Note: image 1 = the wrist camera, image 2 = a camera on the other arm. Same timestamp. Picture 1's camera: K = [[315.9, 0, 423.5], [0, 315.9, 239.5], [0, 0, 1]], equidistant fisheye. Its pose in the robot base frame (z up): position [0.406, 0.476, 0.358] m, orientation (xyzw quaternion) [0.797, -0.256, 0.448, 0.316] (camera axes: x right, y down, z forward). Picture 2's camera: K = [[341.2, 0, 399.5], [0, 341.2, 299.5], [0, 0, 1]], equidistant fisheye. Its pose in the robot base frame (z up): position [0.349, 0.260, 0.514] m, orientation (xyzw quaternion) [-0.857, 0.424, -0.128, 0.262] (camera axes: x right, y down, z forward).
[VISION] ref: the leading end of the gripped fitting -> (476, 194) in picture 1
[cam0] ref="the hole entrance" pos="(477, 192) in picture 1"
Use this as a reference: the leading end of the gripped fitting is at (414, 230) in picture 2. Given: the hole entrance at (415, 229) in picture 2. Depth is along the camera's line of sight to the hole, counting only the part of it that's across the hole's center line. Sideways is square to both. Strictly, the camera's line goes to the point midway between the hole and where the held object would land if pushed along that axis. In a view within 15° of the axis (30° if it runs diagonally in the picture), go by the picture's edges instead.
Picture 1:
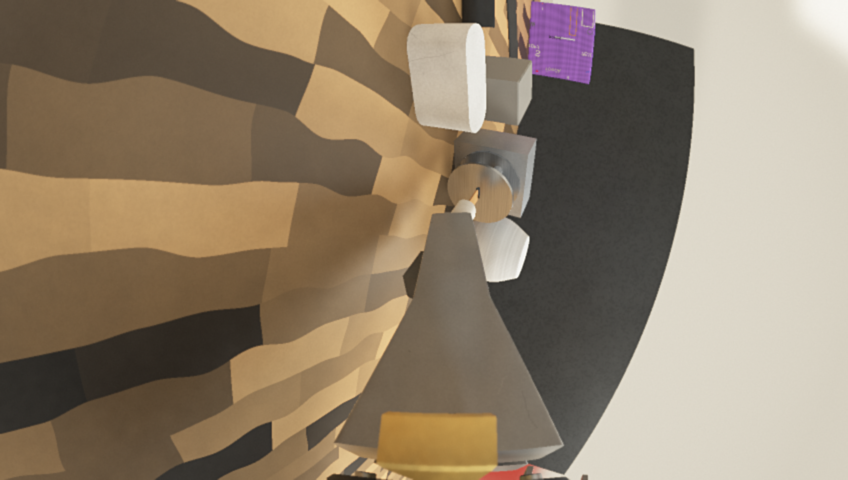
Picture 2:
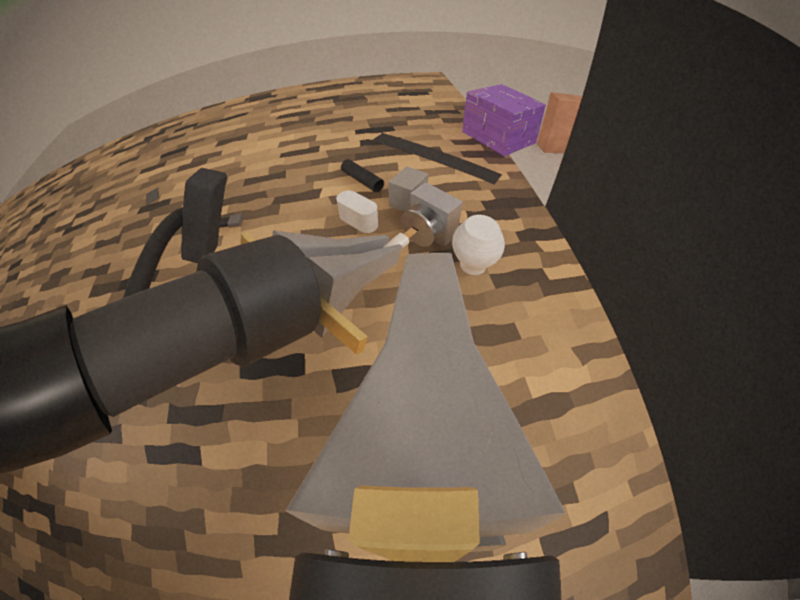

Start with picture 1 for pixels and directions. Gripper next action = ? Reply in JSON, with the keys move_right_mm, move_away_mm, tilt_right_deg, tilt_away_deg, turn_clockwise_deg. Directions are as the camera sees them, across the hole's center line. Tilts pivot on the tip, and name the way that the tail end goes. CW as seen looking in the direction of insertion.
{"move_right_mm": 0.0, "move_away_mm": 0.0, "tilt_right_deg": 0, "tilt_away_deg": 0, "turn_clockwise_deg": 0}
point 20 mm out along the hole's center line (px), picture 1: (462, 216)
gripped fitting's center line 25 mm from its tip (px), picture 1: (456, 225)
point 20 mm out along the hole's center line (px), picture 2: (399, 241)
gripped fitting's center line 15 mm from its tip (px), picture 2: (402, 239)
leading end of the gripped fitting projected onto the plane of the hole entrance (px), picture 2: (415, 229)
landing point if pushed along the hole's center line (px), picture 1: (477, 192)
